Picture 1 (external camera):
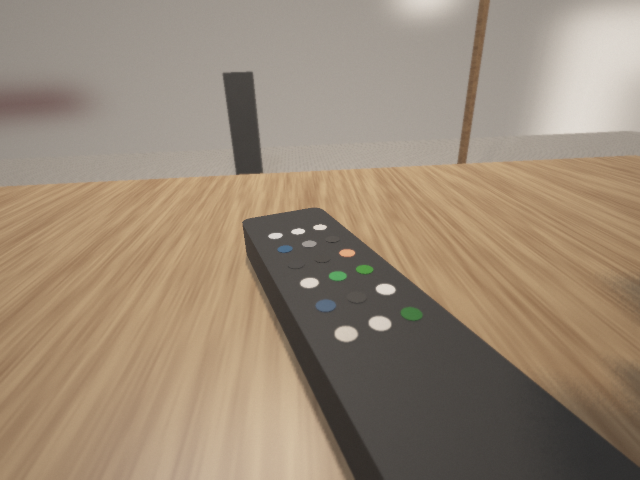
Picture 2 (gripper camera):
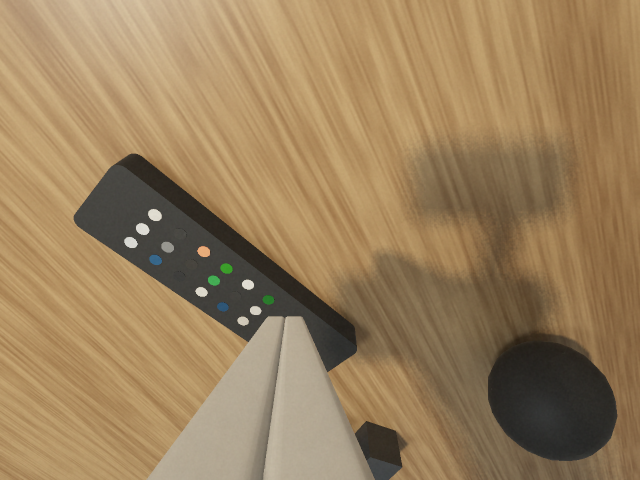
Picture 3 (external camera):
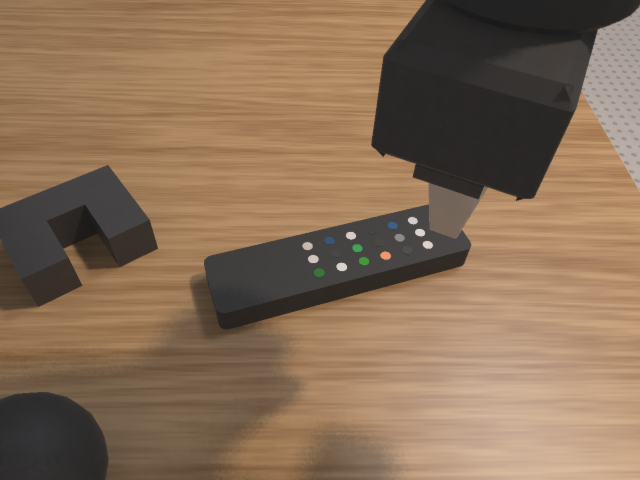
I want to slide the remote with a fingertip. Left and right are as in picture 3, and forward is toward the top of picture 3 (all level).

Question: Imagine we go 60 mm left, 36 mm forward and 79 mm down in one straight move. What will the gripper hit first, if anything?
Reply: Nothing
